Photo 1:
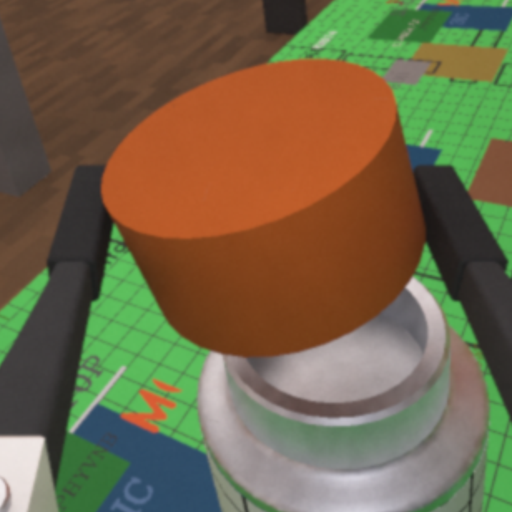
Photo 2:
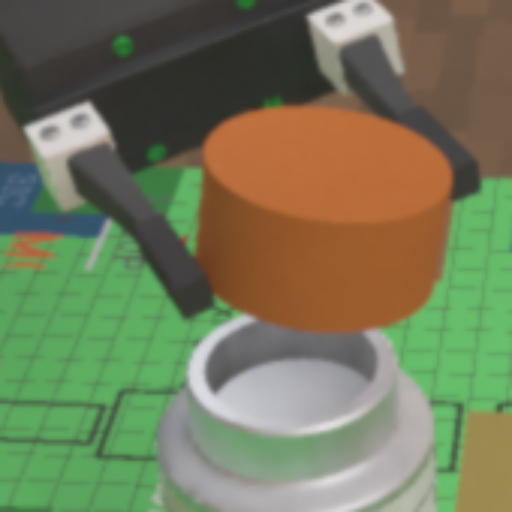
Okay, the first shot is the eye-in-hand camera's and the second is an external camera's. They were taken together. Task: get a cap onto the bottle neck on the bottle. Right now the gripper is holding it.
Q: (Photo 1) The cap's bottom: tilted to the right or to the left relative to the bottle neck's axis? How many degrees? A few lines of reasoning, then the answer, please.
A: Bottom at [284, 247]
20 mm back along its center line: [255, 170]
If it were straight, that would be at [273, 166]
The difference has a component of 18.5 px to the left
At about 5.26 px/mm, that's 18.5 / 5.26 = 3.5 mm
Its top leans asin(3.5 / 20) = 10° that way, so its bottom points to the right
Final answer: 10° right

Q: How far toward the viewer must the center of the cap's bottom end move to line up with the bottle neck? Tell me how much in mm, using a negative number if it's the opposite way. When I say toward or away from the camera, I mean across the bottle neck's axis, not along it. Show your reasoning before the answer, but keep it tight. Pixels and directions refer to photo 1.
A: Photo 1: bottom at [284, 247], bottle neck at [330, 324]
Photo 2: bottom at [315, 268], bottle neck at [291, 364]
Let g be the gap along the axis, d the offset away from photo 1's camera, and s the offset to the right in photo 1
s ≈ -8.0 mm
In photo 1 it looks 15.8 mm out along the axis: 0.69 g + 0.72 d + 0.03 s = 15.8
In photo 2 it looks 21.8 mm out along the axis: 0.8 g - 0.58 d - 0.18 s = 21.8
Solving: g = 24.5 mm, d = -1.2 mm
Final answer: -1.2

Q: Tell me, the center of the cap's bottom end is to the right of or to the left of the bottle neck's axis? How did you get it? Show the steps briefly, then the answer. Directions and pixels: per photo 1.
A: Bottom at [284, 247], bottle neck at [330, 324]
Gap along the axis ≈ 24.6 mm
Pushed straight on, it lands at [295, 331]
Its miss has a component of 36.2 px to the left
Scale that way ≈ 4.51 px/mm
Offset = 36.2 / 4.51 = 8.0 mm
Final answer: left
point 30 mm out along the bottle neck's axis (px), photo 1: [320, 218]
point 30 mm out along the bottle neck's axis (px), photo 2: [283, 260]
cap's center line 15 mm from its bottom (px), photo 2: [322, 212]
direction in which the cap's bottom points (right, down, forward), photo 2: [-0.16, 0.87, 0.46]
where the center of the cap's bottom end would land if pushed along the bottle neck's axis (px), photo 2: [321, 353]
